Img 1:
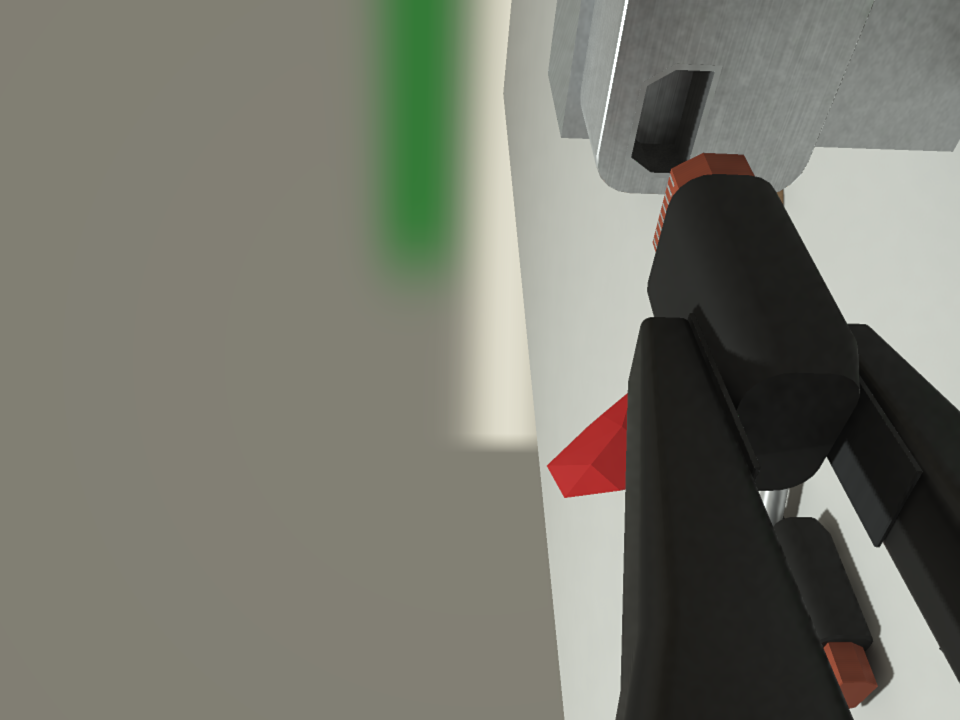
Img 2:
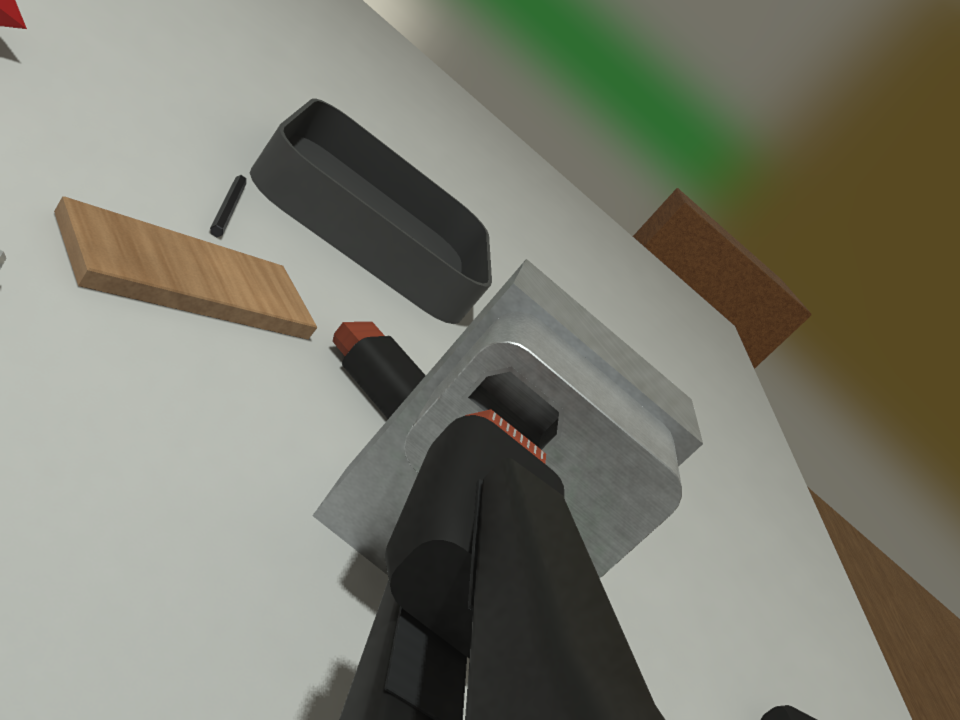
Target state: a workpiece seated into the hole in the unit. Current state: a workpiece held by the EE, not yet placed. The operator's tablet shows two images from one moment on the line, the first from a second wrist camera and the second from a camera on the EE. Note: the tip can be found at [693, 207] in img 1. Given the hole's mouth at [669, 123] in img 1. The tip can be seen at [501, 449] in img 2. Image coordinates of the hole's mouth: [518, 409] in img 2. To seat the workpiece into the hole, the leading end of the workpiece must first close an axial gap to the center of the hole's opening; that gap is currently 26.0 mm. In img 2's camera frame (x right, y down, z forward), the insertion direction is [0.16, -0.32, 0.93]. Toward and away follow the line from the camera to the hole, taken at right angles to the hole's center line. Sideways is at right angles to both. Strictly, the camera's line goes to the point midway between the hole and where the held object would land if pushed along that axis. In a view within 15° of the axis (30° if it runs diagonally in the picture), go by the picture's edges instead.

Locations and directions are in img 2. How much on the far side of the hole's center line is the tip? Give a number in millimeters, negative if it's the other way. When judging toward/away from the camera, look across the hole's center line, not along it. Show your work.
Img 2: tip at [501, 449], hole at [518, 409]
Img 1: tip at [693, 207], hole at [669, 123]
Let g be the gap along the axis, d the offset away from img 2's camera, and s the offset to the right in img 2
s ≈ -1.0 mm
In img 2 it looks 9.1 mm out along the axis: 0.39 g + 0.92 d + 0.01 s = 9.1
In img 1 it looks 14.6 mm out along the axis: 0.54 g + 0.11 d - 0.84 s = 14.6
Solving: g = 25.7 mm, d = -1.0 mm
Answer: -1.0
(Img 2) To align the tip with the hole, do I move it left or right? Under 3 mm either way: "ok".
ok
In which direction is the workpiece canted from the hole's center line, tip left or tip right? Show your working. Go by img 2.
Tip at [501, 449]
50 mm back along its center line: [467, 597]
If it were straight, that would be at [455, 595]
The difference has a component of 12.5 px right
At about 6.82 px/mm, that's 12.5 / 6.82 = 1.8 mm
Its tail end leans asin(1.8 / 50) = 2° that way, so its tip points left
Answer: Left
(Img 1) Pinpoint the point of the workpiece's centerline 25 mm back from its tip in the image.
[729, 299]
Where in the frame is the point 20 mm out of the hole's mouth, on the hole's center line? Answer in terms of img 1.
[692, 181]
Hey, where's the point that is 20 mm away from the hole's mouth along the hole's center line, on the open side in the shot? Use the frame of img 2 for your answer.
[507, 444]
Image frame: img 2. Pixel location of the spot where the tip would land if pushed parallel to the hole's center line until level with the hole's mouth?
[516, 403]
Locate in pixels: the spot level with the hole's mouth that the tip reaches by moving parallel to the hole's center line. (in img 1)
[663, 130]
